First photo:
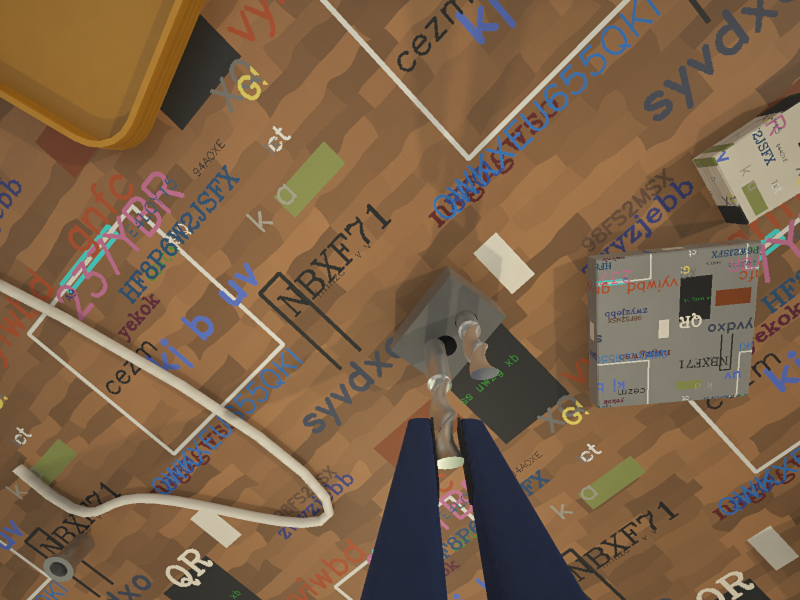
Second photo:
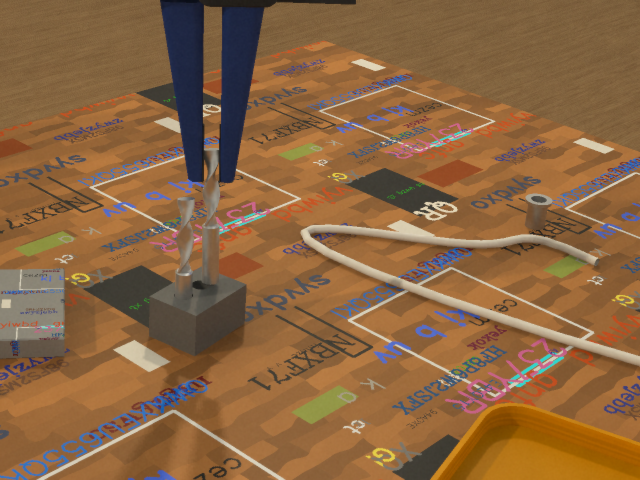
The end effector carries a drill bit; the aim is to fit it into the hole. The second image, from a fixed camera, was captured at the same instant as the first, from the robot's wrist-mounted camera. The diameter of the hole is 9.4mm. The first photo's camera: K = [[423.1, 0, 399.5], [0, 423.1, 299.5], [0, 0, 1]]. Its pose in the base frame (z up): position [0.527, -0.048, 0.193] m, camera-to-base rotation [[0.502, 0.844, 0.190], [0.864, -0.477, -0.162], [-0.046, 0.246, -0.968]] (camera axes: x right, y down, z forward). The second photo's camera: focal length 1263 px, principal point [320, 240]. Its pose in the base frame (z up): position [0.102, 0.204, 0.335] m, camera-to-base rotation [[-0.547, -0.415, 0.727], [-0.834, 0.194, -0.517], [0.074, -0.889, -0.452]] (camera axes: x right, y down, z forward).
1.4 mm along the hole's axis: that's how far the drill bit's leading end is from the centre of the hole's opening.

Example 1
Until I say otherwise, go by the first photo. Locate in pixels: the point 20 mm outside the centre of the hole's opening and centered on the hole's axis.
[448, 364]

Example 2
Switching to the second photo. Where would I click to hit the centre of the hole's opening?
[200, 285]

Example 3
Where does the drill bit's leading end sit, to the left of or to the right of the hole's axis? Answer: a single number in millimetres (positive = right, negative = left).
5

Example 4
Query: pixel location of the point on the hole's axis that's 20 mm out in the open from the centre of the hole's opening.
[201, 249]

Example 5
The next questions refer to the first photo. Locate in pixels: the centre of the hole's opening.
[445, 345]

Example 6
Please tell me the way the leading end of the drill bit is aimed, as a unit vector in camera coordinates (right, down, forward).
[0.02, -0.33, 0.94]

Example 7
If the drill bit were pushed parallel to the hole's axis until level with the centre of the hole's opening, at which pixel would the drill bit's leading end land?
[434, 345]

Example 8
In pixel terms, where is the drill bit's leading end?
[434, 347]

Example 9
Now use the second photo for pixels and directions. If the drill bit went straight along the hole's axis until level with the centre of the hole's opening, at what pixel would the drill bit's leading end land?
[210, 285]

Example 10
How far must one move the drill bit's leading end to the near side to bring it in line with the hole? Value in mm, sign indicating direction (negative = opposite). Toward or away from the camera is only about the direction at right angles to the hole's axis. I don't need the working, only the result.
0

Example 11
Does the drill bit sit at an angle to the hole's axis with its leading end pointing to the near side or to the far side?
Near side

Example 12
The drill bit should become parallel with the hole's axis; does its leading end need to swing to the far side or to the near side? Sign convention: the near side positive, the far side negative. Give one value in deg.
-5

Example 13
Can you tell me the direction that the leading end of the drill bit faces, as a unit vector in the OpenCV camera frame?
[-0.04, 0.93, 0.37]

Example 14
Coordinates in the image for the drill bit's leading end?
[210, 282]

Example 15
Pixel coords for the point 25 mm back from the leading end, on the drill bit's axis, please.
[210, 236]
